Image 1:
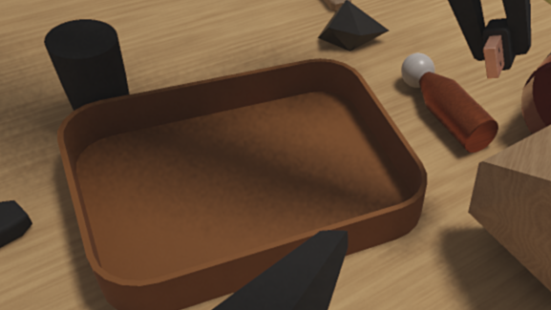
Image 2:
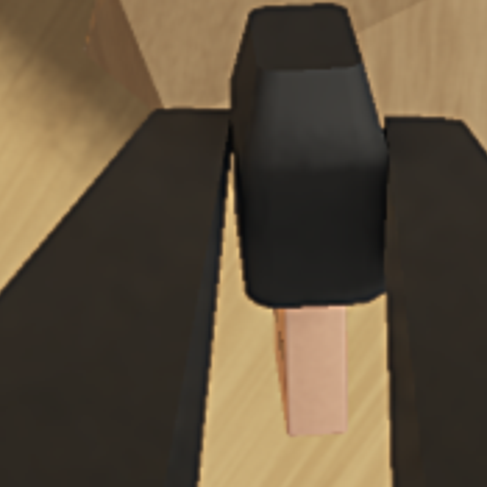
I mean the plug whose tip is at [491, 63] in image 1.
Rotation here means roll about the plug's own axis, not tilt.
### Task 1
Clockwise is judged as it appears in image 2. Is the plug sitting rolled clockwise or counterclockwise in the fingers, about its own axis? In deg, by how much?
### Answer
6° counterclockwise

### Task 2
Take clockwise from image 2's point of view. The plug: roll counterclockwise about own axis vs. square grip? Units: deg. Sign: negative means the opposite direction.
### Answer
6

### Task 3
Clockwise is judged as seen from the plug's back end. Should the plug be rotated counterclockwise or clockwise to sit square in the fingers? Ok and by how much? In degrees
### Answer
6° clockwise
